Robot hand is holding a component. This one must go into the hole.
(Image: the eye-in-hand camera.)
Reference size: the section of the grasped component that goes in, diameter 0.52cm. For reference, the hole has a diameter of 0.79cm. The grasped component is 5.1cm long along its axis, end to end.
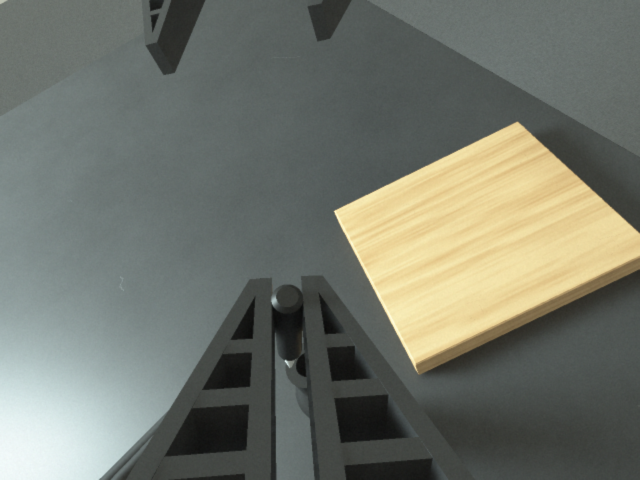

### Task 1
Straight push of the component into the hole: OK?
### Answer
Not yet. Tilt the component's top 19° left and 4° toward the top of the picture, pivoting on its tip. Move the component 3.9 mm right and 1.9 mm toward the top of the picture. Then push it straight in.
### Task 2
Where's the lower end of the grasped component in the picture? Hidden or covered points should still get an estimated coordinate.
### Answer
[290, 365]
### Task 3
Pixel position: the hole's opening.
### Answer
[307, 364]
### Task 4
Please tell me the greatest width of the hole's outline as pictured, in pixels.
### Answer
26 px
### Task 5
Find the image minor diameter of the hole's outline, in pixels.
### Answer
23 px
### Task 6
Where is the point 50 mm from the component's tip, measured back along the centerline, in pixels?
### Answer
[287, 298]
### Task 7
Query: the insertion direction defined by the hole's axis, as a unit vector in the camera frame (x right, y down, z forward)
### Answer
[0.29, 0.56, 0.78]
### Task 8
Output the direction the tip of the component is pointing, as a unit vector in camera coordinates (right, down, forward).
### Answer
[-0.04, 0.52, 0.85]
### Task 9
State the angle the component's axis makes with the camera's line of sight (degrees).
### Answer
16°
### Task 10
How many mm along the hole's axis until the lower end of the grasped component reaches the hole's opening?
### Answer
5.0 mm
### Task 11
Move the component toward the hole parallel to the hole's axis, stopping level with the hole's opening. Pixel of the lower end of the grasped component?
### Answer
[295, 371]
